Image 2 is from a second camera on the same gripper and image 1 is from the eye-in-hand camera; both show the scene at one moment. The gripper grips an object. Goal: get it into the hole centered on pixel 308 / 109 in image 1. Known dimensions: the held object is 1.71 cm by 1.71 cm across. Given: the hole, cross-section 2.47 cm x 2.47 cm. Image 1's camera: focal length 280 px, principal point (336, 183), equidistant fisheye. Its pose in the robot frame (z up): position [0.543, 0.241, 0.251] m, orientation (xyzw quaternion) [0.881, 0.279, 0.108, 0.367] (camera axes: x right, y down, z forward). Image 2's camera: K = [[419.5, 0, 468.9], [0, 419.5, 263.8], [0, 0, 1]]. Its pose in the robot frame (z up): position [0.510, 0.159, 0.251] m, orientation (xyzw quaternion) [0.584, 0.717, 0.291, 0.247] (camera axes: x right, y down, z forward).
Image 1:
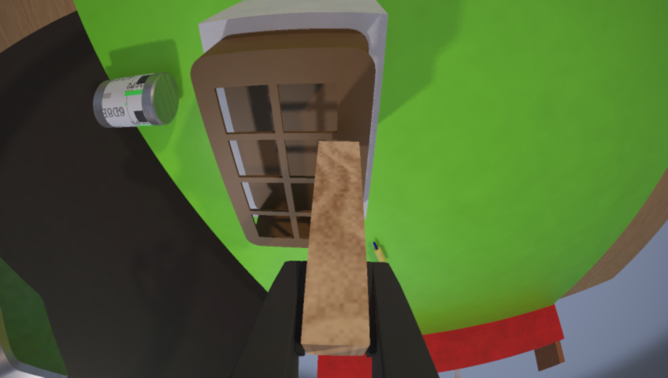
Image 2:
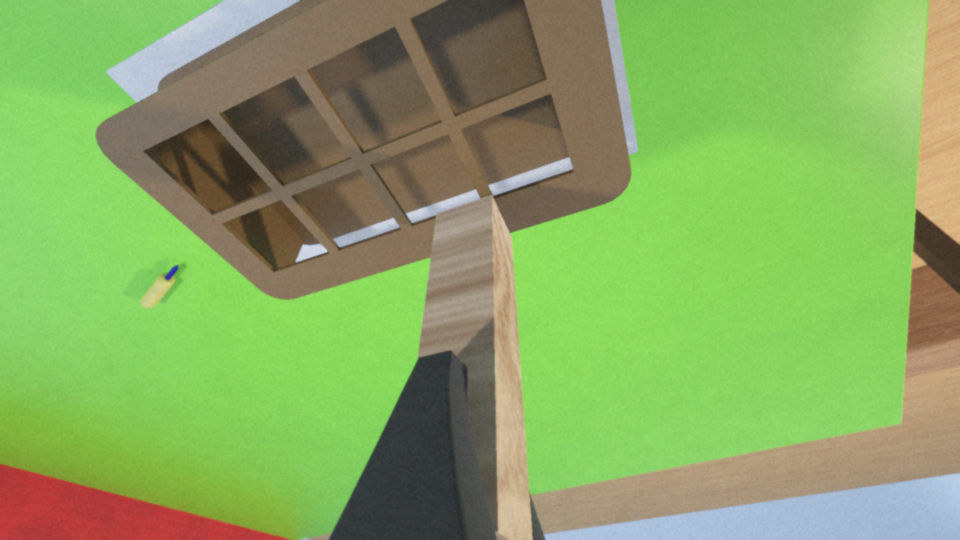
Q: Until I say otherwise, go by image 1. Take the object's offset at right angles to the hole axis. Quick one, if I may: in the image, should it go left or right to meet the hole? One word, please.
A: left

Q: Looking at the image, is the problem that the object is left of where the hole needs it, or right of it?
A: It's right of it.

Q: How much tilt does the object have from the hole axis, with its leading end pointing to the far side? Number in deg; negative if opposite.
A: -1

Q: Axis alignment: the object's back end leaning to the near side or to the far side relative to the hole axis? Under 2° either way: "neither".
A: neither

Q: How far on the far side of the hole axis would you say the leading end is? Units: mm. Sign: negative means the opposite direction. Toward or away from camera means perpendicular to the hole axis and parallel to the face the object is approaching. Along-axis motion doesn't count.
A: 17.4
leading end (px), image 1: (338, 156)
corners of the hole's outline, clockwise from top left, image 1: (277, 84), (337, 83), (337, 133), (283, 133)
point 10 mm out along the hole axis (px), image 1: (306, 122)
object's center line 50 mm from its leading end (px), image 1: (337, 257)
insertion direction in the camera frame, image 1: [0.01, -0.71, 0.71]
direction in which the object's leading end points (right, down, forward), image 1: [0.02, -0.72, 0.70]
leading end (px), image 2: (475, 225)
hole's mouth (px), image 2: (519, 151)
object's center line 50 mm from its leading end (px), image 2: (471, 377)
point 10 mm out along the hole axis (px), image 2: (522, 171)
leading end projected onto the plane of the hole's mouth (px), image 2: (475, 207)
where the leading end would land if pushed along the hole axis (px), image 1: (338, 144)

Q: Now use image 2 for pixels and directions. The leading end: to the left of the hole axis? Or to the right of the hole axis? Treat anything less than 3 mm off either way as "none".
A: left

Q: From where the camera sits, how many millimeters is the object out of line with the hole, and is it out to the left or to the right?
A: 13.9 mm, to the left
